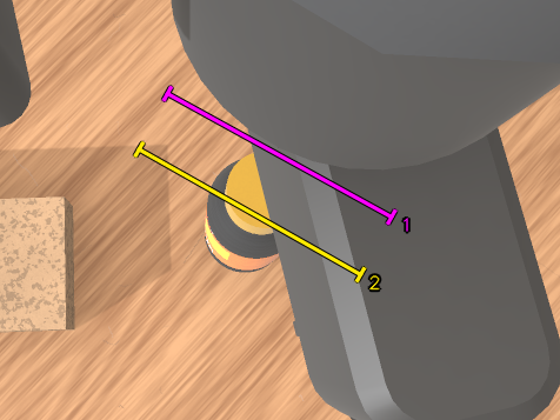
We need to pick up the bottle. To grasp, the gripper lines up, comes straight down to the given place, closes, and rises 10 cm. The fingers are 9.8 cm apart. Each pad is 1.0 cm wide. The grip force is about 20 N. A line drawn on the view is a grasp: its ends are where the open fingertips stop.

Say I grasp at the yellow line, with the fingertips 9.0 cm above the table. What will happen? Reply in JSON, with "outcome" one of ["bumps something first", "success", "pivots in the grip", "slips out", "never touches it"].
{"outcome": "success"}
